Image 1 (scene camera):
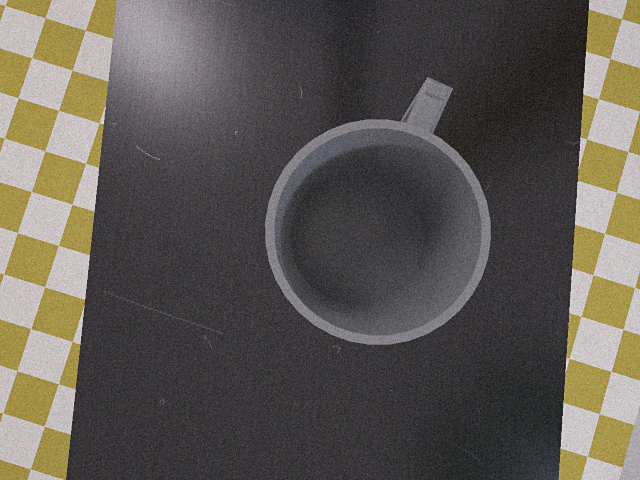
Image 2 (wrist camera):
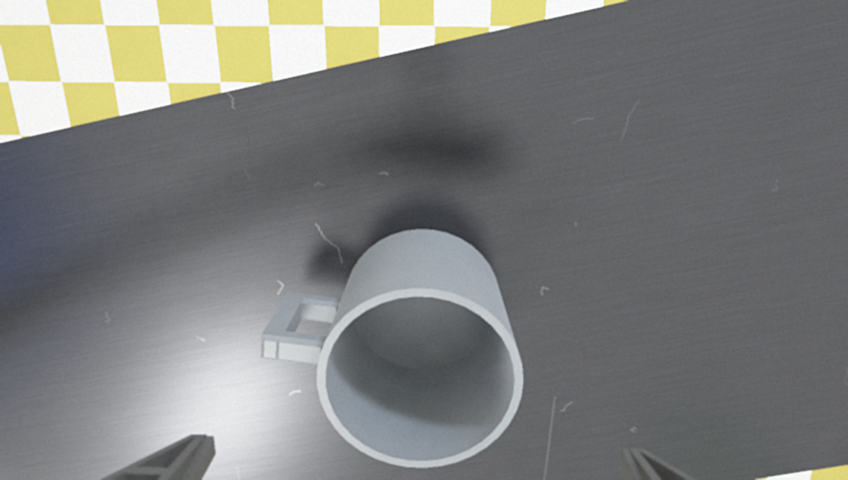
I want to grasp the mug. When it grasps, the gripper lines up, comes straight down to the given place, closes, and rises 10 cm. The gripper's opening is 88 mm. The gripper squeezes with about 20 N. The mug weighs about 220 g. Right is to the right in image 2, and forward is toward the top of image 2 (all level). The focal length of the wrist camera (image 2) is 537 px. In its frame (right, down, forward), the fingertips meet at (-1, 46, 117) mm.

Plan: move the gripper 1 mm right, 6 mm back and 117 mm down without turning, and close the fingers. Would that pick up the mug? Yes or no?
No

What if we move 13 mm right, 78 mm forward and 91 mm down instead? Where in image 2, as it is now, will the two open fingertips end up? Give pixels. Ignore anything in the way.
(329, 66) and (593, 75)
